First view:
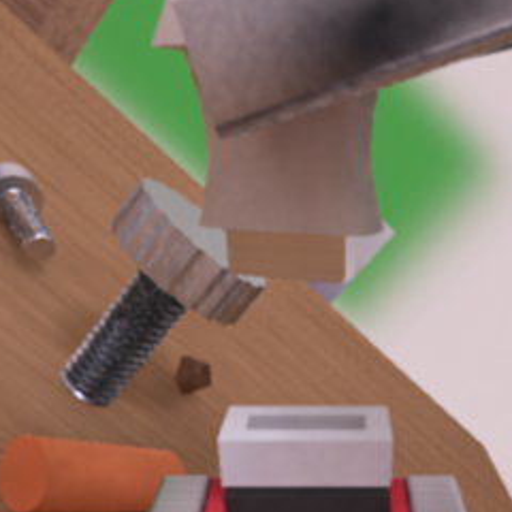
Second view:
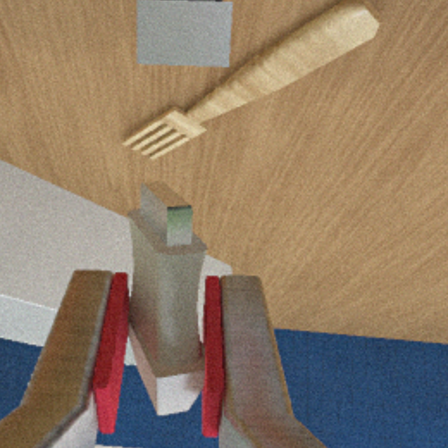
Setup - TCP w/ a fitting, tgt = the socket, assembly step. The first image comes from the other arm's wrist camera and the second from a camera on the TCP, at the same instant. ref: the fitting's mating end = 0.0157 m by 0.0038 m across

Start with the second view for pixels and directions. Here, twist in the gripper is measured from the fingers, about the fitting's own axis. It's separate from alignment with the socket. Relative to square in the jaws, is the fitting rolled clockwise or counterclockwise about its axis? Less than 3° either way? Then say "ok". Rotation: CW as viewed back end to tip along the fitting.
Clockwise
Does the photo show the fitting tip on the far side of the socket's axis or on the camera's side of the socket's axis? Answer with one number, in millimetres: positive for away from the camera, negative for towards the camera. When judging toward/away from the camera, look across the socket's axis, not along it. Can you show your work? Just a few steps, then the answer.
The second view: tip at (164, 192), socket at (184, 62)
The first view: tip at (291, 276), socket at (306, 422)
Let g be the gap along the axis, d the offset away from the second view's camera, and s the offset to the right in the second view
s ≈ -2.5 mm
In the second view it looks 19.2 mm out along the axis: 1.0 g - 0.03 d = 19.2
In the first view it looks -1.6 mm across the axis (right is positive): -1.0 d - 0.07 s = -1.6
Solving: g = 19.3 mm, d = 1.8 mm
Answer: 1.8
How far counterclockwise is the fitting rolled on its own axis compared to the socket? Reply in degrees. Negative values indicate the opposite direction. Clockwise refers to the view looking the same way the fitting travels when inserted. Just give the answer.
-20
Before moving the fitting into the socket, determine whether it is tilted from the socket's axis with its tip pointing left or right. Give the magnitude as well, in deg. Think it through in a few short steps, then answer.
Tip at (164, 192)
30 mm back along its center line: (162, 354)
If it were straight, that would be at (162, 354)
The difference has a component of 0.0 px left
At about 5.54 px/mm, that's 0.0 / 5.54 = 0.0 mm
Its back end leans asin(0.0 / 30) = 0° that way
Answer: 0°
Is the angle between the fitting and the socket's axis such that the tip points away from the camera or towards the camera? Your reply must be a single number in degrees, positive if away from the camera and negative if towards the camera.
0
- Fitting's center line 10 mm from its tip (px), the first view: (288, 191)
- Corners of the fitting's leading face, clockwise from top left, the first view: (231, 274), (244, 268), (351, 277), (342, 284)
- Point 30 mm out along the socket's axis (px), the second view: (178, 260)
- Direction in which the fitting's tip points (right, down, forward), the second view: [0.03, -0.92, -0.39]
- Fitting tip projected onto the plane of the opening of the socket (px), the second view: (167, 61)
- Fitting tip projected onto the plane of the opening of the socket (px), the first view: (295, 414)
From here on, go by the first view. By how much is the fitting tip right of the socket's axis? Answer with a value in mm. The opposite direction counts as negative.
-1.6
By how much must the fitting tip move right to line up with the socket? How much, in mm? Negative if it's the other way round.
1.6
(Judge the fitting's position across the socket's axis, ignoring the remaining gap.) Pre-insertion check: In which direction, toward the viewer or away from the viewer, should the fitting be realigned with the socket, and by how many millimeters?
Toward the viewer, 2.6 mm
